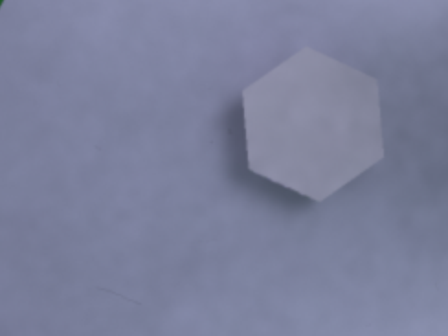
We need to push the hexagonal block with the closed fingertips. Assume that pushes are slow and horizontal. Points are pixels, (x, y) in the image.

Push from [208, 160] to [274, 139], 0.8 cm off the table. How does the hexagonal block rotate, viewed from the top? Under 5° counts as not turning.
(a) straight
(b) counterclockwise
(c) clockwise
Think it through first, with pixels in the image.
In the image, it goes mostly right.
The center of mass is at [312, 126].
The push's line passes through the center of mass.
Pushing right, through the center of mass, slides it with almost no turn.
Answer: a
